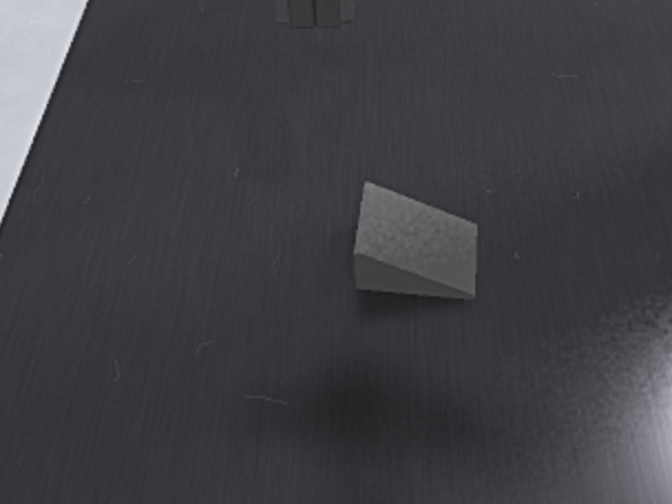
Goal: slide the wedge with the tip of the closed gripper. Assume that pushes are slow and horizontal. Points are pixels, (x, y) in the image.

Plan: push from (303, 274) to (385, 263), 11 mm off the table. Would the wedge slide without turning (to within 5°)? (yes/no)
no

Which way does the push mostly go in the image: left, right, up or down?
right
